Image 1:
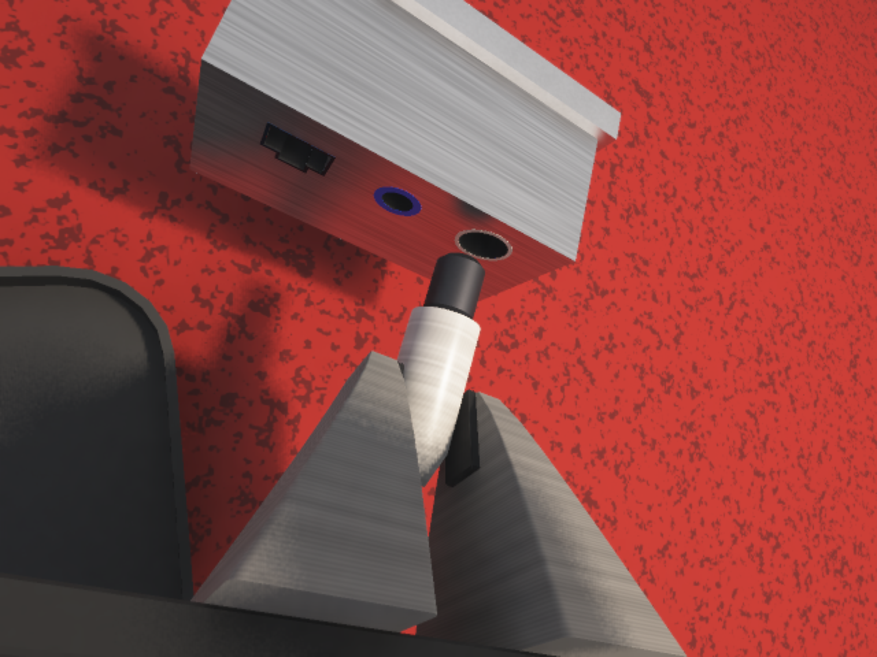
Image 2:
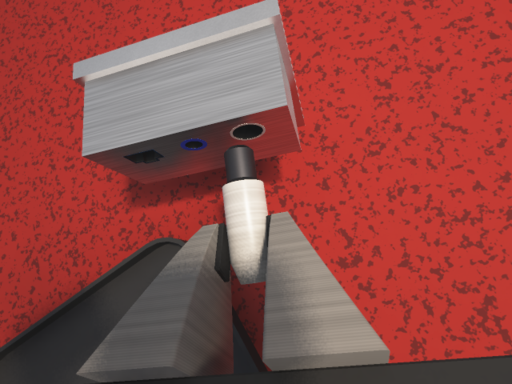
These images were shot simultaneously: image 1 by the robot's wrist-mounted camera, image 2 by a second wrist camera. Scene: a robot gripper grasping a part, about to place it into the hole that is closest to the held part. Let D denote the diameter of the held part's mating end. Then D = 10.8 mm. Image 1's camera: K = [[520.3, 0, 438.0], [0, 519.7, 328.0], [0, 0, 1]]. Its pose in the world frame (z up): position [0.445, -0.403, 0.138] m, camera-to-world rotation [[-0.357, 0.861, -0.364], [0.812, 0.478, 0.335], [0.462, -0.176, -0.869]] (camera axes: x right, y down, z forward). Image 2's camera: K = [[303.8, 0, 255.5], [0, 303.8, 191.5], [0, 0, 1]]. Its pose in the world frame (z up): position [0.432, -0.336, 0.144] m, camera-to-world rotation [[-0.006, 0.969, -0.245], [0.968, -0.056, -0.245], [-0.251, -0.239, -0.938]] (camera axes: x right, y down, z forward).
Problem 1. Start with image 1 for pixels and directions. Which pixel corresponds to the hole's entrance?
[483, 245]

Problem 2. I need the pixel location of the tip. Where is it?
[462, 260]

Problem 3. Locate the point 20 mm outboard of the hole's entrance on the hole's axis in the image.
[462, 328]

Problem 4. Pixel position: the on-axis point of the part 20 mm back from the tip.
[438, 347]

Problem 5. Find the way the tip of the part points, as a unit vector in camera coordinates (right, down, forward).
[0.26, -0.92, 0.28]

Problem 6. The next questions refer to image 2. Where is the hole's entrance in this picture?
[247, 132]

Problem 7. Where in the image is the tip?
[238, 148]

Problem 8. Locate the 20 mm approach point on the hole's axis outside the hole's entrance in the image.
[254, 183]

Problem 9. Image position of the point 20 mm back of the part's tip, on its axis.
[245, 202]

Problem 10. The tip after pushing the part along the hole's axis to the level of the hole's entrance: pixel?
[236, 133]

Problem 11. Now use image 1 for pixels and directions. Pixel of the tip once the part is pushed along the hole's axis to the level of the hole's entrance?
[469, 236]

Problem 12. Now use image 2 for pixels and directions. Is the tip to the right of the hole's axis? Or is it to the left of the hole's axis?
Left

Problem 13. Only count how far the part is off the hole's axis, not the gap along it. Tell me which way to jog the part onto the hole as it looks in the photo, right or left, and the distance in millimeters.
Right, 4 millimeters

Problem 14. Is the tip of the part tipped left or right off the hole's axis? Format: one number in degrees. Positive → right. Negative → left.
-1

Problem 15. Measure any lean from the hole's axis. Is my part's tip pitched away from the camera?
No.

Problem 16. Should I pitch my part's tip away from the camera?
Yes.

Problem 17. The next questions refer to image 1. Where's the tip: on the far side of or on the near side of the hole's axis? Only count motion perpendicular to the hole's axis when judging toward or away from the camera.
Near side

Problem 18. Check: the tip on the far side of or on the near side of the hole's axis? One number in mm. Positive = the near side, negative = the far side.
+2
